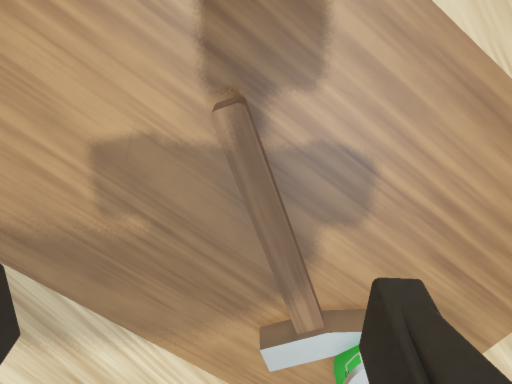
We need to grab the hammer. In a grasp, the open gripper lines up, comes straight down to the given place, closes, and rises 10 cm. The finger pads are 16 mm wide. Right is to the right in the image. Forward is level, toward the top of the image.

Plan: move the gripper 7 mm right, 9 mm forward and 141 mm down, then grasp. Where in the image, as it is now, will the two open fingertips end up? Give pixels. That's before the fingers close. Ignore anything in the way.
(171, 92) and (315, 100)

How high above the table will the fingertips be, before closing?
19 mm

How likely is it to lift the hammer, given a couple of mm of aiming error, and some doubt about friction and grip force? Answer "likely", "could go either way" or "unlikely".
unlikely
